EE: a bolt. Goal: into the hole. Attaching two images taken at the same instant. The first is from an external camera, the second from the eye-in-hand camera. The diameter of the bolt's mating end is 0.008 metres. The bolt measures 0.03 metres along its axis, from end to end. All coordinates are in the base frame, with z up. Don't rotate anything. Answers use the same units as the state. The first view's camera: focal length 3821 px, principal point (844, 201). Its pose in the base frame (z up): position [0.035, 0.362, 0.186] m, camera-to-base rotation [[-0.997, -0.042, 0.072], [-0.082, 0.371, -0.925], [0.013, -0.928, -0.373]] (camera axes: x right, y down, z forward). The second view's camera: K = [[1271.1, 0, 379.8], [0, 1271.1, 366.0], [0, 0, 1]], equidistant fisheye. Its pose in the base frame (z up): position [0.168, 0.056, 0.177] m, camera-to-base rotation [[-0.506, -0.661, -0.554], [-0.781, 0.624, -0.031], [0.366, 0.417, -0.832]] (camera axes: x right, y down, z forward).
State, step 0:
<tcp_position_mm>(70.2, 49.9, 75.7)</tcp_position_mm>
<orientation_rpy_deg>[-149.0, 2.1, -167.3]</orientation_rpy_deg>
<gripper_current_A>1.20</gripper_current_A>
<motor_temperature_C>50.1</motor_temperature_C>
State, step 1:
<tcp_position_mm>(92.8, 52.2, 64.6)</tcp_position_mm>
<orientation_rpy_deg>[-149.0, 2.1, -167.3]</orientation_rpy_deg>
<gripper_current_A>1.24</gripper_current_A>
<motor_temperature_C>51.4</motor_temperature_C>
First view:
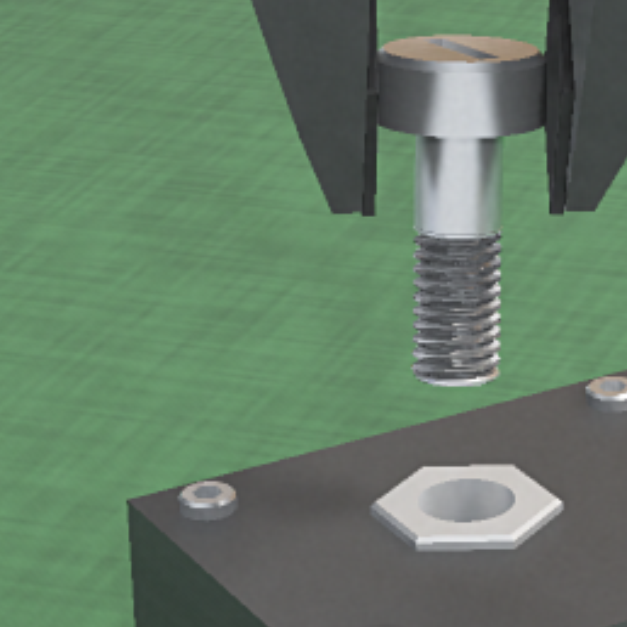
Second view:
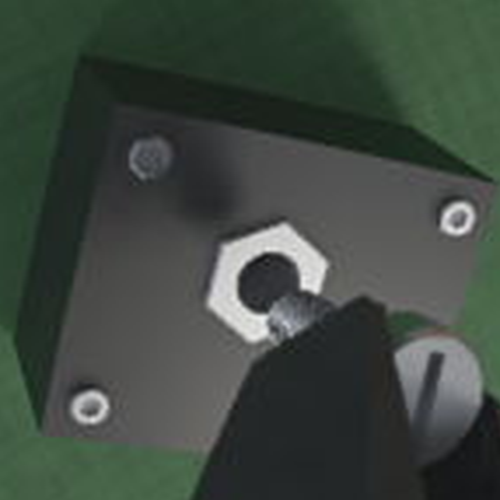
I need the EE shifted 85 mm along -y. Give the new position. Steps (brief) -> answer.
Now at (92.8, 52.2, 64.6)
Move by (0.0, -85.0, 0.0)
x: 92.8 + 0.0 = 92.8
y: 52.2 - 85.0 = -32.8
z: 64.6 + 0.0 = 64.6
Final answer: (92.8, -32.8, 64.6)
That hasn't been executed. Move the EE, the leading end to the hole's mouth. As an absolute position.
(92.2, 52.0, 52.2)
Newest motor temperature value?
51.4 C
